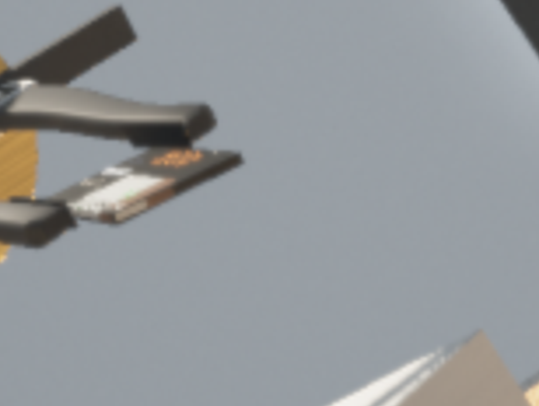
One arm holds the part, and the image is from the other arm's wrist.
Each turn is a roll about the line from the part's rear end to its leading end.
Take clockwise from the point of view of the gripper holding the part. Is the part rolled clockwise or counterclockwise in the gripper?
Counterclockwise
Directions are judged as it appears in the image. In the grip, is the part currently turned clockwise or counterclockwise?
Clockwise
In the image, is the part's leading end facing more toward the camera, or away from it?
Toward
